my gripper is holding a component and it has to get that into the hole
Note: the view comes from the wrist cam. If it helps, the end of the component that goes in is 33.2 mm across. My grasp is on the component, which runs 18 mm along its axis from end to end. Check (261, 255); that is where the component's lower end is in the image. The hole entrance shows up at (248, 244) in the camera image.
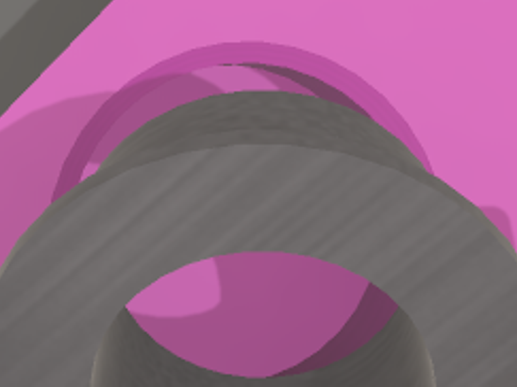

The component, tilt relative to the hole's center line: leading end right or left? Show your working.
Leading end at (261, 255)
10 mm back along its center line: (262, 329)
If it were straight, that would be at (275, 269)
The difference has a component of 11.3 px left
At about 12.23 px/mm, that's 11.3 / 12.23 = 0.9 mm
Its rear end leans asin(0.9 / 10) = 5° that way, so its leading end points right
Answer: Right

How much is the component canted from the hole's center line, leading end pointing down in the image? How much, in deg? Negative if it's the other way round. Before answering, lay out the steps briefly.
Leading end at (261, 255)
10 mm back along its center line: (262, 329)
If it were straight, that would be at (275, 269)
The difference has a component of 62.6 px down in the image
At about 12.64 px/mm, that's 62.6 / 12.64 = 5.0 mm
Its rear end leans asin(5.0 / 10) = 30° that way, so its leading end points up in the image
Answer: -30
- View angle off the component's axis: 36°

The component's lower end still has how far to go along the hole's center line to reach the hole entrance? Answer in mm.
Unclear from nearly end-on: about 0 to 16 mm. A look from the side would settle it.
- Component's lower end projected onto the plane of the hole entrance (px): (249, 244)
